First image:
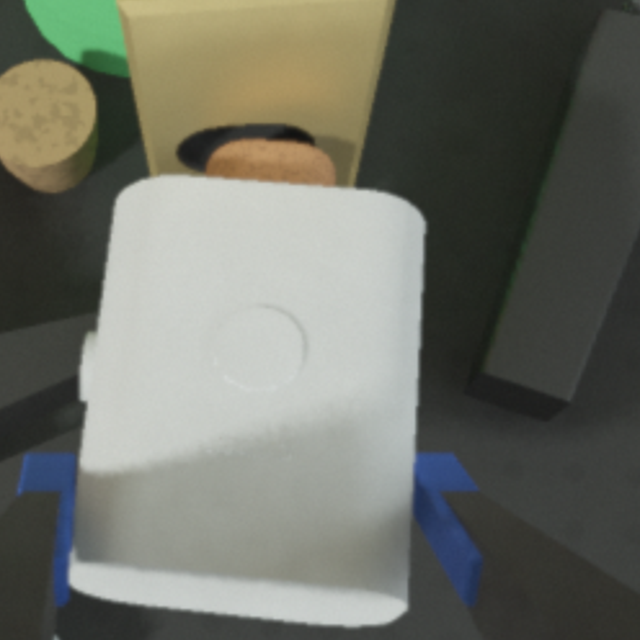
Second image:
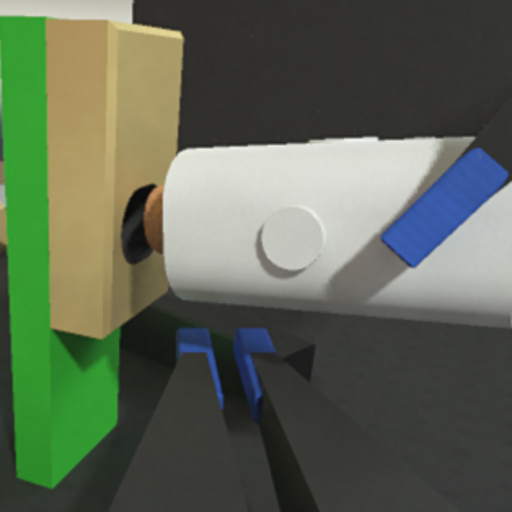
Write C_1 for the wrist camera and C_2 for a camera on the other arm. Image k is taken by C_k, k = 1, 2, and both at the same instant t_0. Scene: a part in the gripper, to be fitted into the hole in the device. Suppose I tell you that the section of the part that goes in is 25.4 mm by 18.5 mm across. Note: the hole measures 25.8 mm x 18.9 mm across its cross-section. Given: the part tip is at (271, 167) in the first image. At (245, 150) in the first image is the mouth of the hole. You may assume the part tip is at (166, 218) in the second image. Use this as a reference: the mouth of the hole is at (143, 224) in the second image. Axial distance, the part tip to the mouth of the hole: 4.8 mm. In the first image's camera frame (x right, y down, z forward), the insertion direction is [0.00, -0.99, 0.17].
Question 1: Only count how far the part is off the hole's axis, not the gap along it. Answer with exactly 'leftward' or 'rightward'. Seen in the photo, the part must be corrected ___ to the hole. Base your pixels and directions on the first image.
leftward

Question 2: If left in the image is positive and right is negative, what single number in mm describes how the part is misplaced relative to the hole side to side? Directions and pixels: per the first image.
-5 mm

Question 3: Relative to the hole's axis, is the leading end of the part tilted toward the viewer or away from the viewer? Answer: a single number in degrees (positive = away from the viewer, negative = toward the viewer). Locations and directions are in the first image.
8

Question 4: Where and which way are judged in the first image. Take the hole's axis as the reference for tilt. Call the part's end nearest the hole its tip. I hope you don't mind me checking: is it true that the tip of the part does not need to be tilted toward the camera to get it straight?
No

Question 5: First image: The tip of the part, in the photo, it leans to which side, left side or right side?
right

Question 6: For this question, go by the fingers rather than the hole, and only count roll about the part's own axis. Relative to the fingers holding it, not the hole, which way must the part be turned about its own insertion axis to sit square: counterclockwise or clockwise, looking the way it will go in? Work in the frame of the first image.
Clockwise

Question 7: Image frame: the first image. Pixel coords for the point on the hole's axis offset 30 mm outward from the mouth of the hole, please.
(248, 292)

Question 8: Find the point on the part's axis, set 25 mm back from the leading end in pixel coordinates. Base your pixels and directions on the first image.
(260, 281)

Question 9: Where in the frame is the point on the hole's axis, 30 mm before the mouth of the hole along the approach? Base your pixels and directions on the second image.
(249, 239)

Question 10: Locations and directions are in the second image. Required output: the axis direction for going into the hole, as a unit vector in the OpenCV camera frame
[-0.91, -0.20, 0.36]

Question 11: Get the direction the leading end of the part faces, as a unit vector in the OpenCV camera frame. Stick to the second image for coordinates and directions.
[-0.86, -0.11, 0.50]

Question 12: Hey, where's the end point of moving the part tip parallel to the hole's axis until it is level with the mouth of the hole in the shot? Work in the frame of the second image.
(150, 216)

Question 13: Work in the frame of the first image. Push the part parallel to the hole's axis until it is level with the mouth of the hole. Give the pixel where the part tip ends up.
(270, 145)

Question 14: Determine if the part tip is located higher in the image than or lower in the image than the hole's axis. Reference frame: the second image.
higher

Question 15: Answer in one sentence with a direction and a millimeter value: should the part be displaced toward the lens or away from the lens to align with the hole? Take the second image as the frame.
It should be displaced 5 mm toward the lens.

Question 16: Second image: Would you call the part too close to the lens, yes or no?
No
